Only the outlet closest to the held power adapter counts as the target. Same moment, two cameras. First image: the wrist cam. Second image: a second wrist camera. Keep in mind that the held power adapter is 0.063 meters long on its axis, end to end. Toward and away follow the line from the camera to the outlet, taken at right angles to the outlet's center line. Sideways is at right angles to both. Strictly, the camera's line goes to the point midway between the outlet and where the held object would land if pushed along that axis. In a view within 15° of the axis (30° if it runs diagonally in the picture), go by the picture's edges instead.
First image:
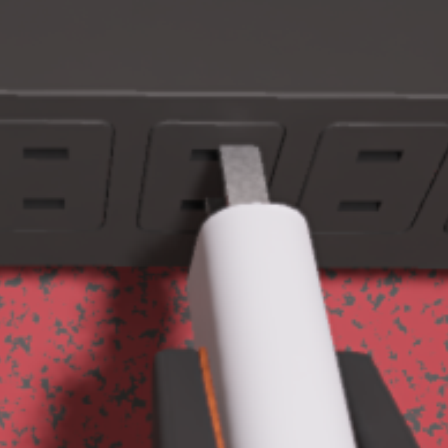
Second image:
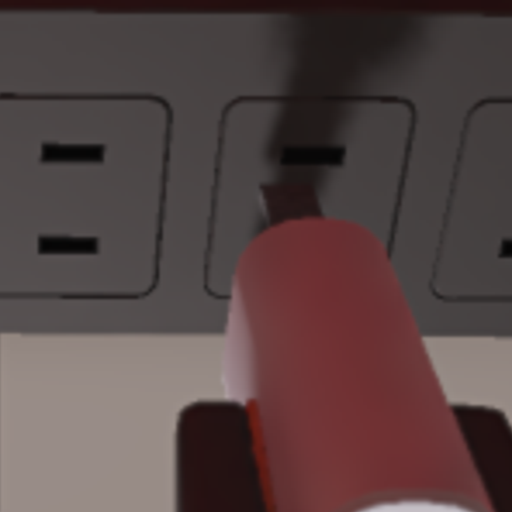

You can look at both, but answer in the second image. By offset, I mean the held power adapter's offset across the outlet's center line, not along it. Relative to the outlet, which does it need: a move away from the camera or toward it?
toward

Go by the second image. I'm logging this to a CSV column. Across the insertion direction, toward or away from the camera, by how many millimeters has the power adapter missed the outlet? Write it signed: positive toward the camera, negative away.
-1.9

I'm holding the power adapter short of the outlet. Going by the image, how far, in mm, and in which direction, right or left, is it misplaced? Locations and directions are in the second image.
4.4 mm, left

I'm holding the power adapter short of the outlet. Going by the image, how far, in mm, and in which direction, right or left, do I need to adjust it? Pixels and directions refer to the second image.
4.4 mm, right

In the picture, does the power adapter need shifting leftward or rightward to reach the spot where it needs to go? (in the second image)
It needs shifting rightward.
